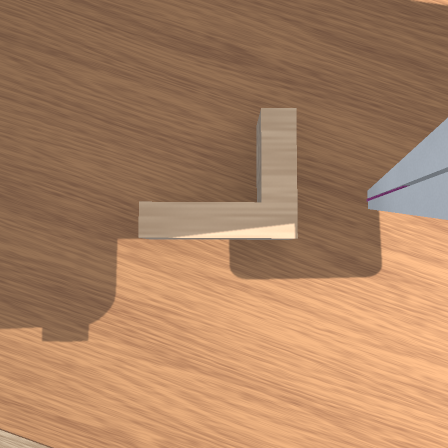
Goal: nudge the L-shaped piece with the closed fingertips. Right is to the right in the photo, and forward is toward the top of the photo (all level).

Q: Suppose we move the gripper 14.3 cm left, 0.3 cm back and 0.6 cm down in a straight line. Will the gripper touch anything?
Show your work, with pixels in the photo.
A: Path of the gripper's tip: (377, 200) to (111, 206)
Height above the table: 0.8 cm to 0.2 cm
After 4.0 cm, a finger hits the L-shaped piece at (296, 185).
Answer: Yes
